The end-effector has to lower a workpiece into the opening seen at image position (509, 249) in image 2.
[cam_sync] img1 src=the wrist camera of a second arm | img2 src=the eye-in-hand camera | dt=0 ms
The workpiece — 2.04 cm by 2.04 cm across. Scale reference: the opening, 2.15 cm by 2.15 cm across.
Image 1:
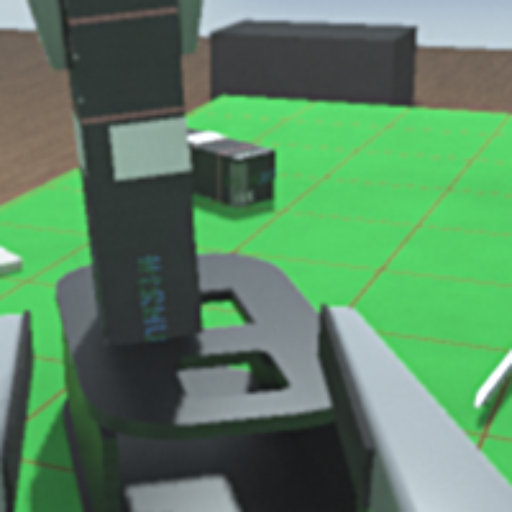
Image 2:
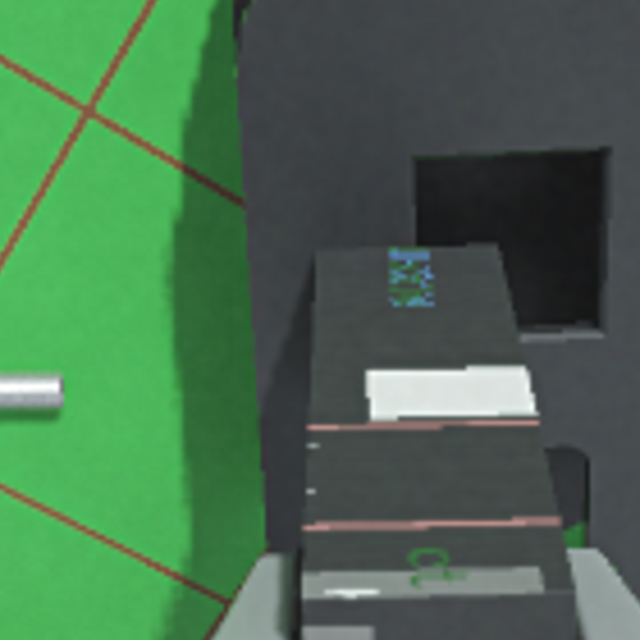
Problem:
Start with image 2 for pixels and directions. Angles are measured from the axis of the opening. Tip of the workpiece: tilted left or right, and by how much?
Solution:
Right by 4°
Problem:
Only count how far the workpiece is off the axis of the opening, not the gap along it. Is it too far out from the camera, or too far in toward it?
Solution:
Too far out from the camera, 5 mm.
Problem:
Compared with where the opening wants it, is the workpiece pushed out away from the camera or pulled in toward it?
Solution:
Pushed out
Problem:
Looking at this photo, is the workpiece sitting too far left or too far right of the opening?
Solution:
It's sitting too far left.
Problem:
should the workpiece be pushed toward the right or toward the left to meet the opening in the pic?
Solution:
toward the right
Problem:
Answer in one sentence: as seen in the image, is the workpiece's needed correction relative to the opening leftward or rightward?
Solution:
Its needed correction is rightward.
